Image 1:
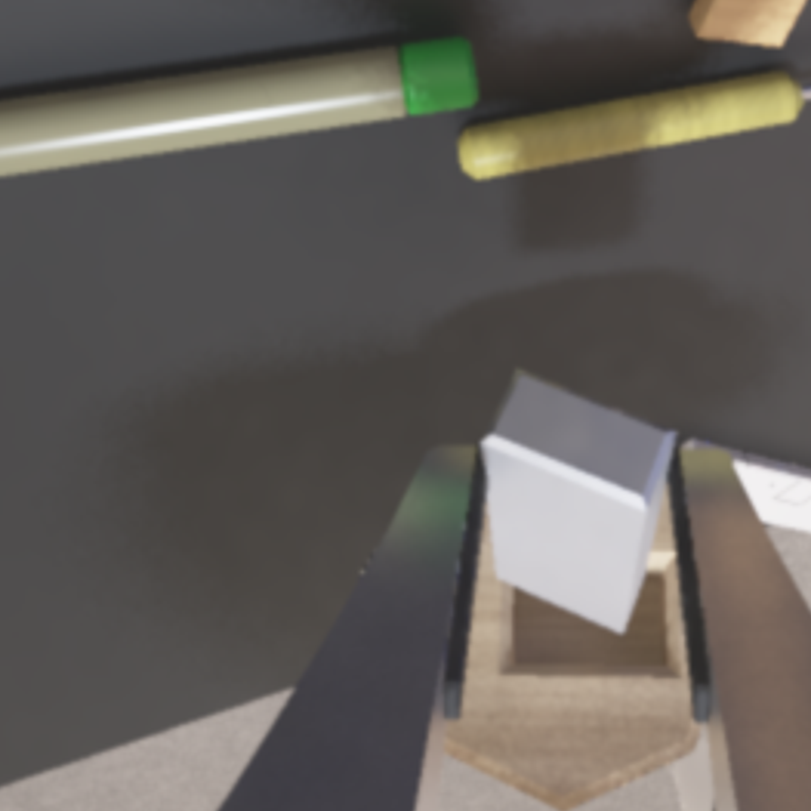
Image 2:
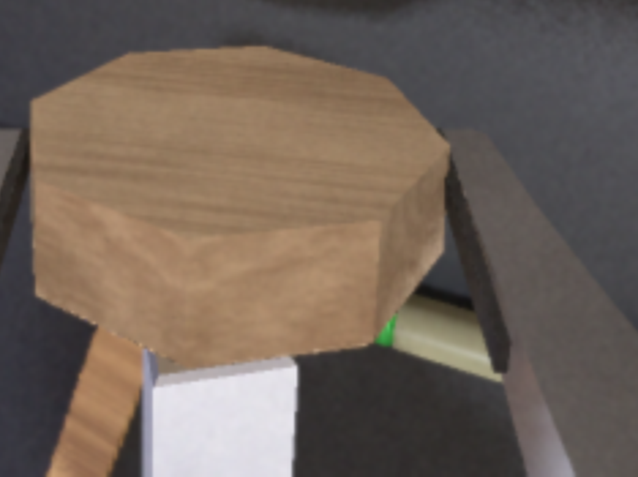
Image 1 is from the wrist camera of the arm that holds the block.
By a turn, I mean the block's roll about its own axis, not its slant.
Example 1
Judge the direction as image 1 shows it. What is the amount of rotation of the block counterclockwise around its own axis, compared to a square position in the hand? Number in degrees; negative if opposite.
-22.1
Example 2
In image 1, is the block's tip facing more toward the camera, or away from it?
Away
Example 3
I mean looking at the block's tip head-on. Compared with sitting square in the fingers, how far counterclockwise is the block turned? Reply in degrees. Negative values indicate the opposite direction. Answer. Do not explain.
22.1
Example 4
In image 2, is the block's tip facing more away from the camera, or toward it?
Toward
